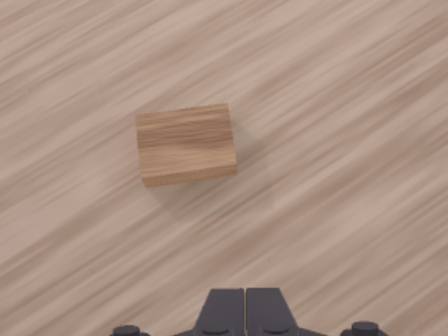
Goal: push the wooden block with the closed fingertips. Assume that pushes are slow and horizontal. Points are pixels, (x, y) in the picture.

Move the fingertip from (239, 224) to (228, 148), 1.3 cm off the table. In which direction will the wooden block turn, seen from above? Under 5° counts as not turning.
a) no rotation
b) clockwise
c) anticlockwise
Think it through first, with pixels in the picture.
In the picture, it goes mostly up.
The center of mass is at (186, 145).
The push's line passes right of the center of mass.
Pushing up, right of the center of mass, turns it counterclockwise.
Answer: c
